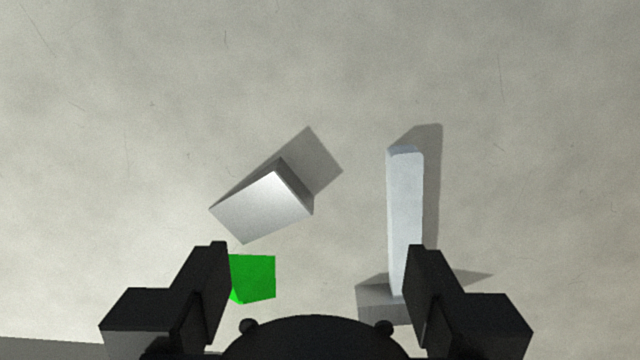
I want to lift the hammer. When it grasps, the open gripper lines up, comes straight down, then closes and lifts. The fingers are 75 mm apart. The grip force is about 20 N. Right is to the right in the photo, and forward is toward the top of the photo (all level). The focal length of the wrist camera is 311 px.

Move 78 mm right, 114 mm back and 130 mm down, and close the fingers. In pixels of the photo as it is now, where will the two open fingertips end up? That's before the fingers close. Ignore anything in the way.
(362, 272) and (440, 273)

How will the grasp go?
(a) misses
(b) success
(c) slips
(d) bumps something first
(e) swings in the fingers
b

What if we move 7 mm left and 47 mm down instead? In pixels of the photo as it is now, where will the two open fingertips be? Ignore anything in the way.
(239, 211) and (371, 213)

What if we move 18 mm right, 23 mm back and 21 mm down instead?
(280, 274) and (424, 276)

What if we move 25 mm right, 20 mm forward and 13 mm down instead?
(289, 209) and (458, 212)
